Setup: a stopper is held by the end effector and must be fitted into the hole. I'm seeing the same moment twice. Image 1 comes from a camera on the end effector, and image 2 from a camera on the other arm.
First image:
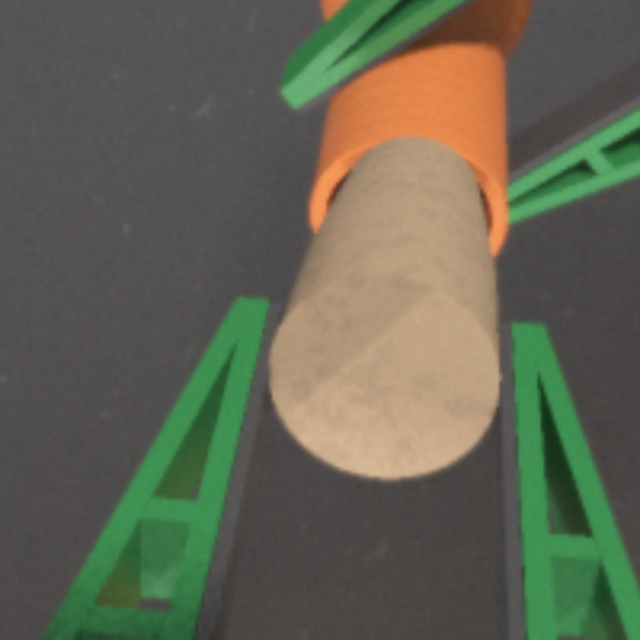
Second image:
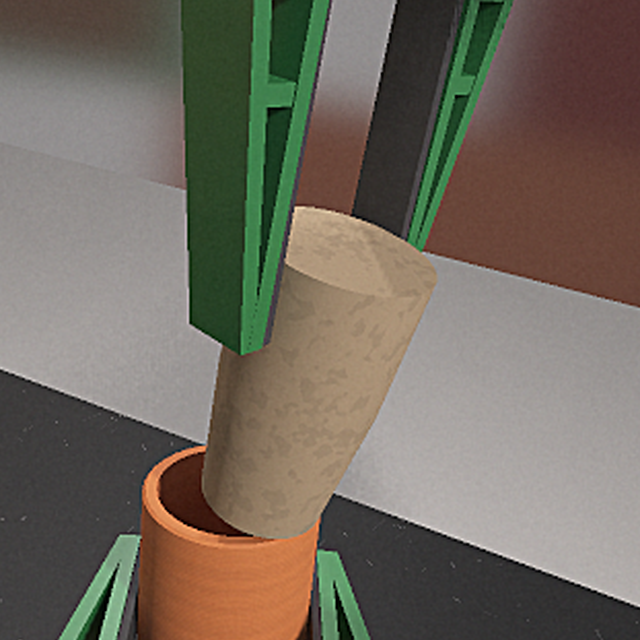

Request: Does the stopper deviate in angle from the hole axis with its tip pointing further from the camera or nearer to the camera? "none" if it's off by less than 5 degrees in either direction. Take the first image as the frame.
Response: further

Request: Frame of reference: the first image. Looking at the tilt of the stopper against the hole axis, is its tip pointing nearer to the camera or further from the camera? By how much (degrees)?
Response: further, 12 degrees

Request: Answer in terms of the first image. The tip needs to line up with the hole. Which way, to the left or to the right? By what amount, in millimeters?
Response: left, 0.3 mm

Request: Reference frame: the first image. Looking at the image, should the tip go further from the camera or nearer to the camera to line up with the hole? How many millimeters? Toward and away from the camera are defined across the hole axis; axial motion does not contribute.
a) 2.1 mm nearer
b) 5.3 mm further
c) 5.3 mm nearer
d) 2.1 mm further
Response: b

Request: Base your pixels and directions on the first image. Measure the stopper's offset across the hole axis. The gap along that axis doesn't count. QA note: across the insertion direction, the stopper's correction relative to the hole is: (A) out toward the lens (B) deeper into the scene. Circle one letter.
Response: B

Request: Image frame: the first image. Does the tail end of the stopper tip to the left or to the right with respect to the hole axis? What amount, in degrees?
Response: left, 2 degrees
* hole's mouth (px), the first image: x=408, y=219
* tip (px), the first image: x=412, y=198
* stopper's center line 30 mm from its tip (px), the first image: x=389, y=340
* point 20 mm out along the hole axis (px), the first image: x=399, y=340
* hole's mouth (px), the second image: x=232, y=489
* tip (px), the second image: x=261, y=493
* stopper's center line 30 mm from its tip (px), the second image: x=328, y=296
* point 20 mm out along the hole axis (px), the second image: x=243, y=355
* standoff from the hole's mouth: 2.2 mm
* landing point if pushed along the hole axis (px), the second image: x=259, y=507
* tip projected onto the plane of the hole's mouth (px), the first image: x=413, y=186
